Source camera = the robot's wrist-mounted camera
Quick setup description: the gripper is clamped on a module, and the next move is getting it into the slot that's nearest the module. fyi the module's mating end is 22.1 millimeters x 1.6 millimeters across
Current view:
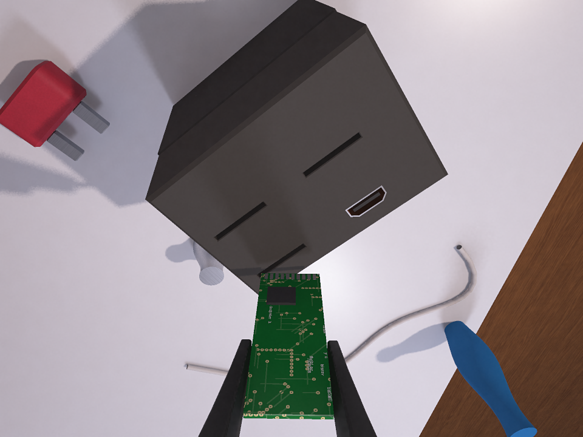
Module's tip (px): (290, 274)
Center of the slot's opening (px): (280, 261)
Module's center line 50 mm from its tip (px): (288, 382)
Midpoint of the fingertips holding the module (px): (289, 351)
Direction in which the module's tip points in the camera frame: [0.01, -0.45, 0.89]
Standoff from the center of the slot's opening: 4.4 mm
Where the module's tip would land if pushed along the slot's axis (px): (288, 267)
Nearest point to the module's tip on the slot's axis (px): (282, 268)

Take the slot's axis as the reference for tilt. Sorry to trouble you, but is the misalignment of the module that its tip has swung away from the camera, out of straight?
Yes

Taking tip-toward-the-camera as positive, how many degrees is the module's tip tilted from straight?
-8 degrees

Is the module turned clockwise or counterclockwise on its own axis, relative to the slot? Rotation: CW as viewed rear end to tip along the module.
Clockwise

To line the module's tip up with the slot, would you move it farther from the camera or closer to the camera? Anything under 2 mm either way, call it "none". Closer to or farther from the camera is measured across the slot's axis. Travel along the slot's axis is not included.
Closer

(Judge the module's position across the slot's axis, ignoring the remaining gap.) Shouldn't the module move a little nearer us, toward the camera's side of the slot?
Yes

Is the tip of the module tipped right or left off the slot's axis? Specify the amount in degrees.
Right, 8 deg

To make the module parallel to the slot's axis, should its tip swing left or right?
Left
